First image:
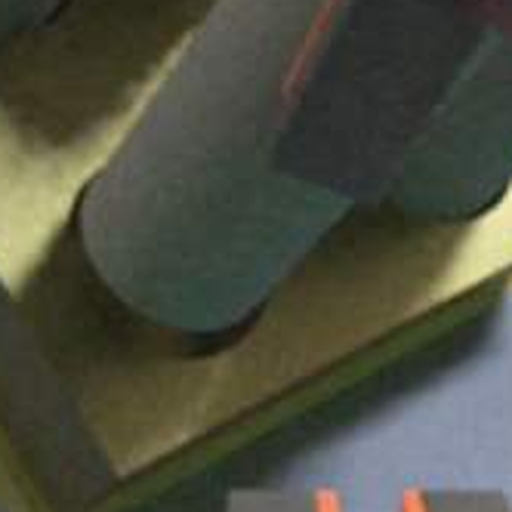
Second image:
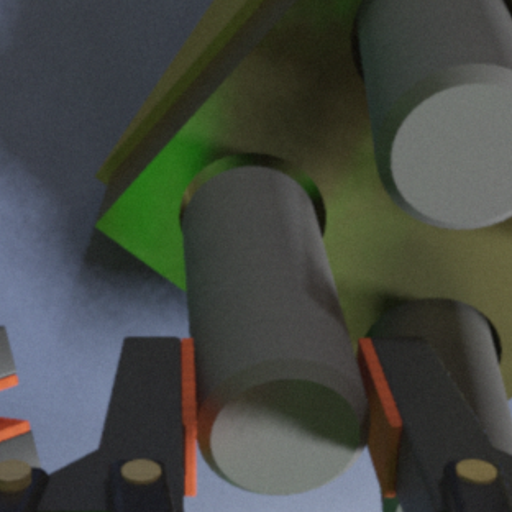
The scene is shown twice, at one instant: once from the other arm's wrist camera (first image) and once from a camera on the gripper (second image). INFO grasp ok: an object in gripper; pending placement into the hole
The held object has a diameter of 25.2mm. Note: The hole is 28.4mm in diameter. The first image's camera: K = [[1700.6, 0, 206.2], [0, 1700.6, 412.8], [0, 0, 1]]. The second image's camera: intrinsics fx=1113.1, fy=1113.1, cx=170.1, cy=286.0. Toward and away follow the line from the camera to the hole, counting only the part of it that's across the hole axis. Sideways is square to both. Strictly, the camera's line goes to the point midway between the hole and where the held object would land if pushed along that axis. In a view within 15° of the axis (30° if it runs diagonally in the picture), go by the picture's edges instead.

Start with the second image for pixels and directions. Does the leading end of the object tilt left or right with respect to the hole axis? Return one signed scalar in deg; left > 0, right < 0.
6.8
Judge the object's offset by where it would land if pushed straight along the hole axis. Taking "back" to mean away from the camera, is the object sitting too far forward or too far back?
too far forward
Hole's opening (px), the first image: [170, 254]
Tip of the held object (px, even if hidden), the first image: [170, 248]
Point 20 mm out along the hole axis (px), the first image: [237, 185]
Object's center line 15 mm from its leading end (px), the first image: [222, 184]
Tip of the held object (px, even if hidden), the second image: [247, 221]
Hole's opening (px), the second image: [252, 219]
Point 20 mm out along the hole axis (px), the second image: [248, 274]
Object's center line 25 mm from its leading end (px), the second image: [259, 291]
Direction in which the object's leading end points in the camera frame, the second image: [-0.02, -0.53, 0.85]
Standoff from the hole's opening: 2.6 mm
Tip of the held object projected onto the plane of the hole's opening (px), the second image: [248, 214]
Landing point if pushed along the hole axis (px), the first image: [162, 256]
